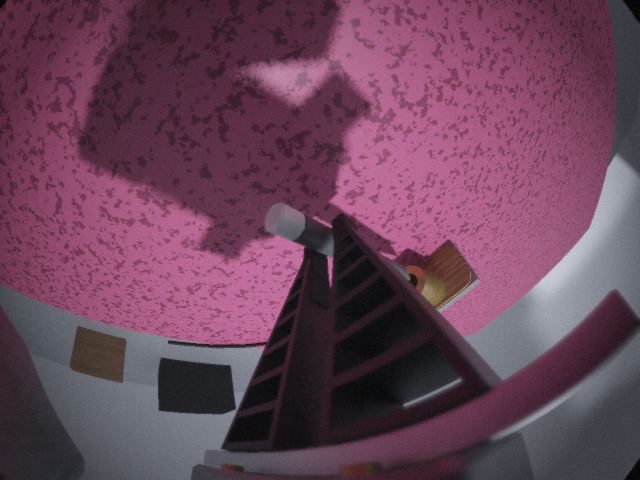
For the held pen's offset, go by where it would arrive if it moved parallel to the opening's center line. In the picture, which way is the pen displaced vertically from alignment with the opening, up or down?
Up
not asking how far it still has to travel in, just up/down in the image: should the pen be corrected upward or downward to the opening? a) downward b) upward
a
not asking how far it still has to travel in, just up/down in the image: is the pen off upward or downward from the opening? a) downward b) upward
b
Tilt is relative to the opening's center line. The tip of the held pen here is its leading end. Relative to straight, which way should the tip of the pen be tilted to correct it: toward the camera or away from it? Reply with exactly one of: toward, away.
toward
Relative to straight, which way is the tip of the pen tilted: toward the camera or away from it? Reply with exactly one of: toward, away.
away
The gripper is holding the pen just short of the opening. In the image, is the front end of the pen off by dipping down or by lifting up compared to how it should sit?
down
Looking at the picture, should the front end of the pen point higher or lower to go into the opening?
higher
